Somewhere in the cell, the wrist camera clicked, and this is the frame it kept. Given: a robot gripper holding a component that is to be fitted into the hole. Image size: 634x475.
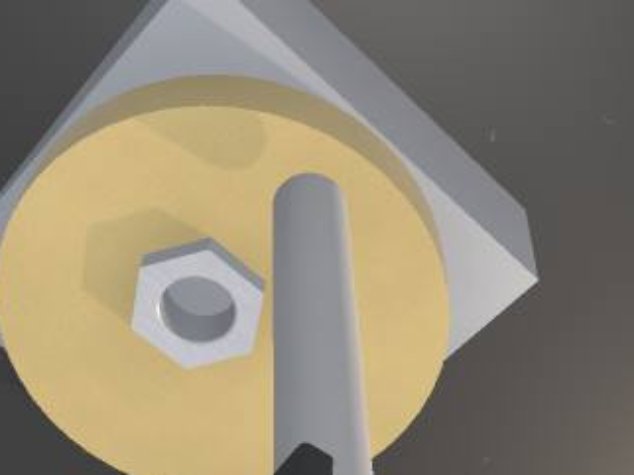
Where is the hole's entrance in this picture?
(197,311)
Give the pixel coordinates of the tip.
(309,206)
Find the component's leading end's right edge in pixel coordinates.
(345,211)
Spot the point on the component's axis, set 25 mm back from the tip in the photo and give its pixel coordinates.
(313,281)
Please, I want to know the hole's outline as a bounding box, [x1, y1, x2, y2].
[158, 278, 234, 343]
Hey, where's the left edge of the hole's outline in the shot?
(159,305)
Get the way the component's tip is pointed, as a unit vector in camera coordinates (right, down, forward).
[-0.08, -0.65, 0.76]
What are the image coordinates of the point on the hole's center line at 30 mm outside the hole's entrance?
(179,402)
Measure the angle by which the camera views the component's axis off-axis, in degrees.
28
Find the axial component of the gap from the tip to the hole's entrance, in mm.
3.0
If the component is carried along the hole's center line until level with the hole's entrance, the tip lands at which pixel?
(310,198)
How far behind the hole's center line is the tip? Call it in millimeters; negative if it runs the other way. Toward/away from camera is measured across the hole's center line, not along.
-26.5
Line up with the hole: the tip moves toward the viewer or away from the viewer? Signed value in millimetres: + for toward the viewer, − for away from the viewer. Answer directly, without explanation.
-26.5
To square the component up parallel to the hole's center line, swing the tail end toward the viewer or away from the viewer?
Toward
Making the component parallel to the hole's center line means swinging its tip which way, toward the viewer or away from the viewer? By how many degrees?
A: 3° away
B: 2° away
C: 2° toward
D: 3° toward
B
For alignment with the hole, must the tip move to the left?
Yes
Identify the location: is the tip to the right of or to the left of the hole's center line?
Right
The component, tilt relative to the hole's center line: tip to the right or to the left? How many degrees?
3° left
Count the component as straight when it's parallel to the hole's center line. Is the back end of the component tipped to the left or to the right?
right
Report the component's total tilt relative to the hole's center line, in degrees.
4
